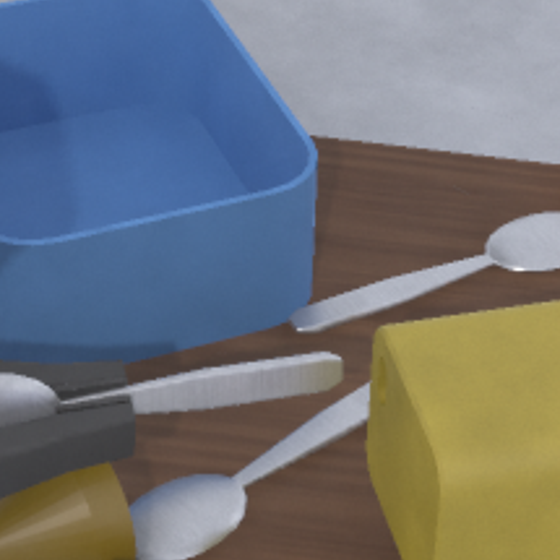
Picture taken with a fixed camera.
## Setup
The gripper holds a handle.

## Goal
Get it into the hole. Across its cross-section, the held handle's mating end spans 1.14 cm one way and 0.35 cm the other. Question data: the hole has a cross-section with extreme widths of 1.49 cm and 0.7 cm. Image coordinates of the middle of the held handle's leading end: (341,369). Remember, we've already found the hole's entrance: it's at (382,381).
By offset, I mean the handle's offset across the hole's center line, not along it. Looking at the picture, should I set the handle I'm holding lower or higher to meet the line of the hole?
lower
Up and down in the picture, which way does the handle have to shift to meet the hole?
Down
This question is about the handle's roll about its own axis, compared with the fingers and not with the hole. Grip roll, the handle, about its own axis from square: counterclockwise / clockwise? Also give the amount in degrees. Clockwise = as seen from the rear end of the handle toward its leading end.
Unclear from this view: somewhere between 16° counterclockwise and 44° counterclockwise. I'd look again from closer, or from another side.
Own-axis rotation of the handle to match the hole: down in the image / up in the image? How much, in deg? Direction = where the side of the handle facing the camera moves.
Hard to tell from this view: probably between 6° up and 22° down. A closer look or another angle would help.
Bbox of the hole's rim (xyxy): [377, 356, 386, 406]
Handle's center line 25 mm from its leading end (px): (247,383)
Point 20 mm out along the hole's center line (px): (307,392)
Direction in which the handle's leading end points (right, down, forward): [0.95, -0.12, 0.28]
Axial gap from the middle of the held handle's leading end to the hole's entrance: 10.4 mm
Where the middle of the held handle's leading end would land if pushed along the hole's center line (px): (379,363)
